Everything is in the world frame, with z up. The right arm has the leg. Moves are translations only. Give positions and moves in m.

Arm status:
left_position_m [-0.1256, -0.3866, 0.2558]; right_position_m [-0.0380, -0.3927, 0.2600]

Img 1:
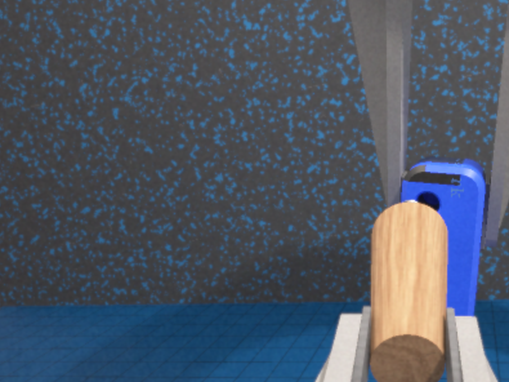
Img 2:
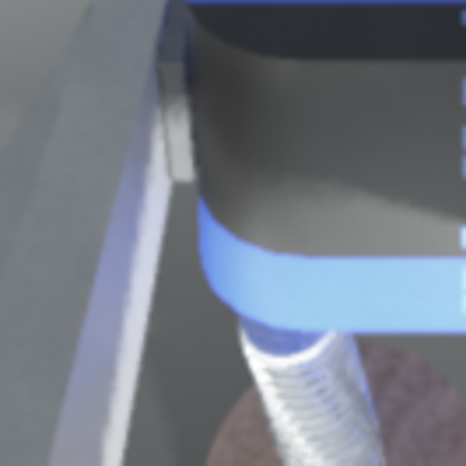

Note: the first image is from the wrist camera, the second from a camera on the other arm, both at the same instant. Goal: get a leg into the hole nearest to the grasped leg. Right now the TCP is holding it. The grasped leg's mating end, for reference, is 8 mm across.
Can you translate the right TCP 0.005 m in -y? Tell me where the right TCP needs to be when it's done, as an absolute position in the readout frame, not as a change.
[-0.0380, -0.3977, 0.2600]
